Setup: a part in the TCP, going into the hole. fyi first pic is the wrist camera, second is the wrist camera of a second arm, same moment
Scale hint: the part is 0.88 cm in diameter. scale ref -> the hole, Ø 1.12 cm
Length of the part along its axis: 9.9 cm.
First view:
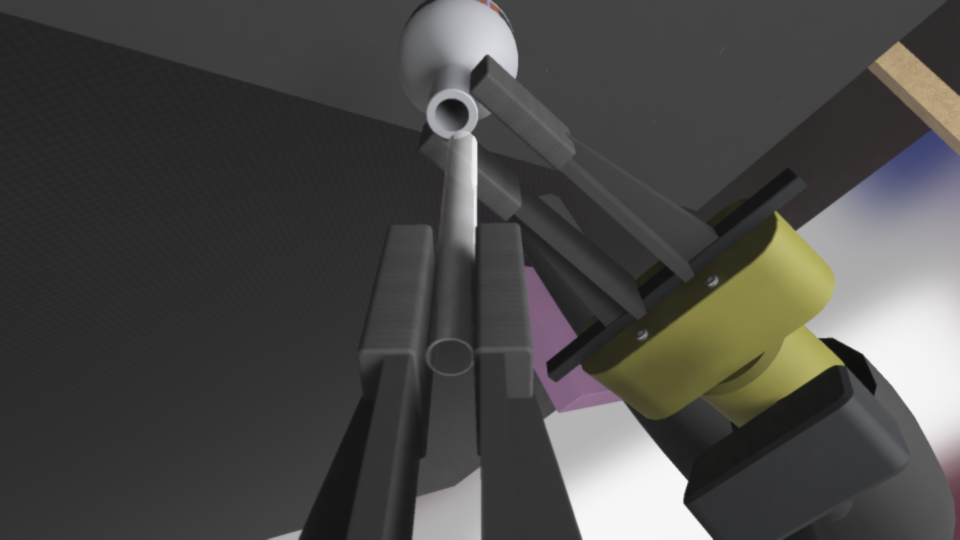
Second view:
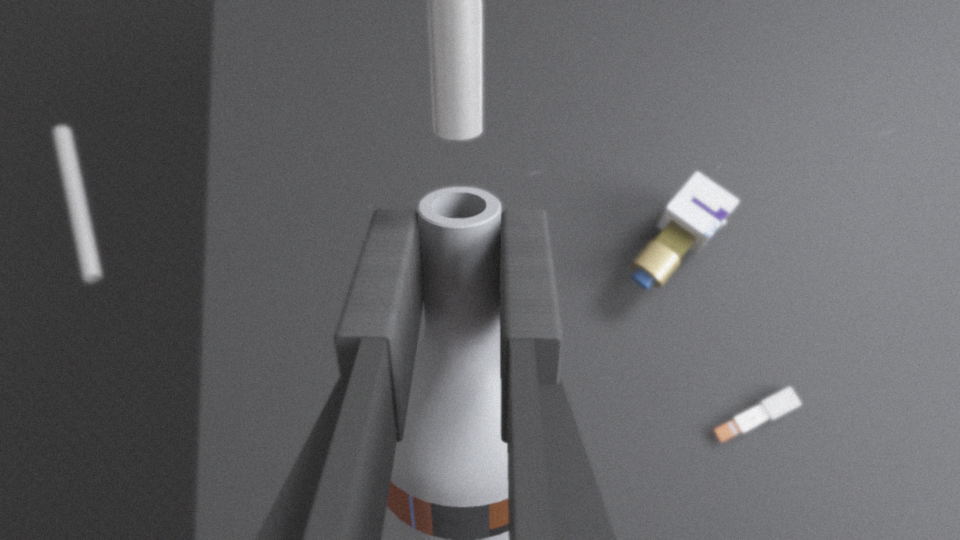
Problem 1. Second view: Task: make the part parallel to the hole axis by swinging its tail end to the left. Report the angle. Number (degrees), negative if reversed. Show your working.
Tip at (457, 130)
20 mm back along its center line: (454, 15)
If it were straight, that would be at (454, 15)
The difference has a component of 0.0 px to the left
At about 6.07 px/mm, that's 0.0 / 6.07 = 0.0 mm
Its tail end leans asin(0.0 / 20) = 0° that way
Answer: 0
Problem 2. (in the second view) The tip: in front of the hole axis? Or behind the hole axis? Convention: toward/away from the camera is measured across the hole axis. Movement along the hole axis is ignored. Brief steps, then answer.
The second view: tip at (457, 130), hole at (459, 205)
The first view: tip at (462, 144), hole at (452, 115)
Let g be the gap along the axis, d the offset away from the second view's camera, and s the offset to the right in the second view
s ≈ 0.1 mm
In the second view it looks 13.5 mm out along the axis: 0.88 g + 0.48 d = 13.5
In the first view it looks 4.1 mm across the axis (right is positive): -0.85 d + 0.52 s = 4.1
Solving: g = 17.9 mm, d = -4.8 mm
Answer: in front
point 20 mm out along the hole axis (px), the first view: (449, 137)
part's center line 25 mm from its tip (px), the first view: (460, 179)
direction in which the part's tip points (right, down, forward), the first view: [0.00, -0.54, 0.84]
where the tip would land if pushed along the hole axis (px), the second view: (459, 216)
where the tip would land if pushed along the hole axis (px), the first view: (463, 123)
